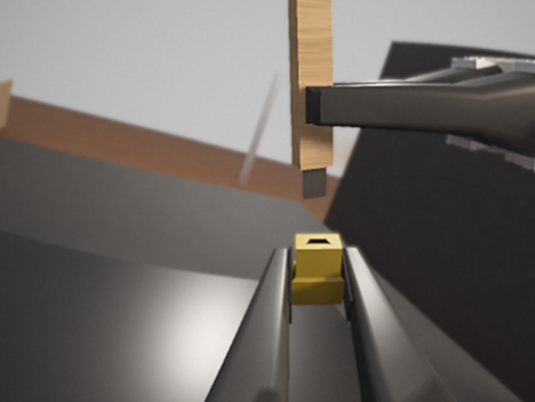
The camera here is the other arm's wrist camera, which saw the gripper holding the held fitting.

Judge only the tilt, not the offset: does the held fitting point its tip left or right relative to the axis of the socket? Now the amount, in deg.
1 degree right

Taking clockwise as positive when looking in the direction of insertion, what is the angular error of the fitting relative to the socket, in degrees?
-20°

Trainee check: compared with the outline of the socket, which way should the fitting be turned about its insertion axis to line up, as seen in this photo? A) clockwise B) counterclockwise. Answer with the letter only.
A
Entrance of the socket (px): (318, 241)
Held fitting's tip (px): (312, 196)
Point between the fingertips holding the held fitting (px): (300, 103)
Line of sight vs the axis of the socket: 62 degrees
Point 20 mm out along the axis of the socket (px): (319, 187)
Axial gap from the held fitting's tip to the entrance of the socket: 16.6 mm
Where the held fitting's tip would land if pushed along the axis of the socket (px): (311, 240)
